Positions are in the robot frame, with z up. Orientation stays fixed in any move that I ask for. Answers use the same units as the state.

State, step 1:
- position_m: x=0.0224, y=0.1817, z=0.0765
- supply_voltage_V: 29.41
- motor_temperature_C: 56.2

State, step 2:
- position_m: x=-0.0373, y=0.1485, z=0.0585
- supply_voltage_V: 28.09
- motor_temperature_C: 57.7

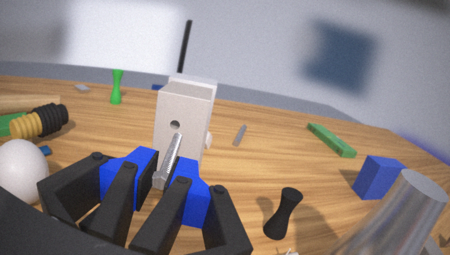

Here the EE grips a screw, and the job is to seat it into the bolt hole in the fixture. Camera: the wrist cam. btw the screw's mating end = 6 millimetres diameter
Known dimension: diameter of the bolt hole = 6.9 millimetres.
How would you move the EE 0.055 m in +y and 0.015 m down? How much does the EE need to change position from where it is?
x=0.0000, y=0.0550, z=-0.0150
